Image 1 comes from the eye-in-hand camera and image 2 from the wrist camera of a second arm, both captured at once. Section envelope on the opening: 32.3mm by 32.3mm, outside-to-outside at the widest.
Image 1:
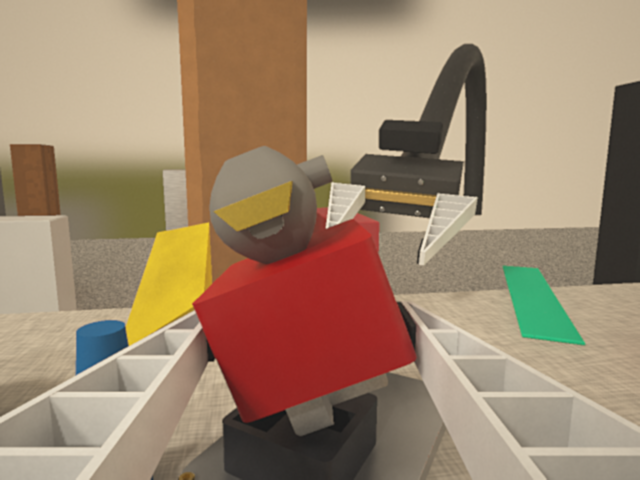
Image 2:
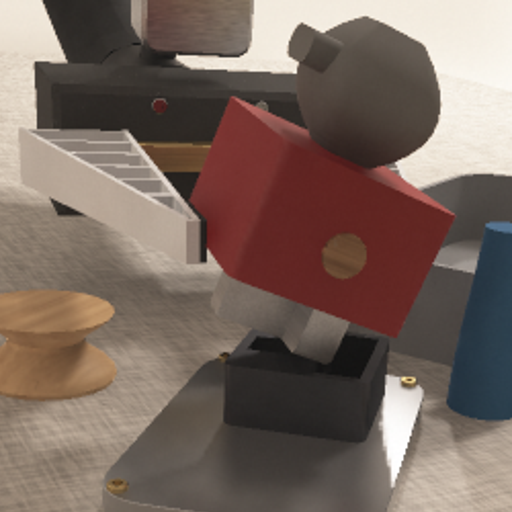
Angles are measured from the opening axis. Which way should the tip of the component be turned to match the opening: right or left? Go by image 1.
Left

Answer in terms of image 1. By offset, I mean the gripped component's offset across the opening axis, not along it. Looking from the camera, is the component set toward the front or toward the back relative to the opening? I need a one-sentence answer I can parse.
It is set toward the front.

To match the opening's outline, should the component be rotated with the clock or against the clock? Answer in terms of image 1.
with

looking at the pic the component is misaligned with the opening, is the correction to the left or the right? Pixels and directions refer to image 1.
to the left

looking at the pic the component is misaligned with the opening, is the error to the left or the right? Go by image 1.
to the right

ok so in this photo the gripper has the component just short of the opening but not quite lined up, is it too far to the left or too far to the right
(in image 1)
too far to the right

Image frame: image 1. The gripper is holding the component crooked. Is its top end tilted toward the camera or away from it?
away
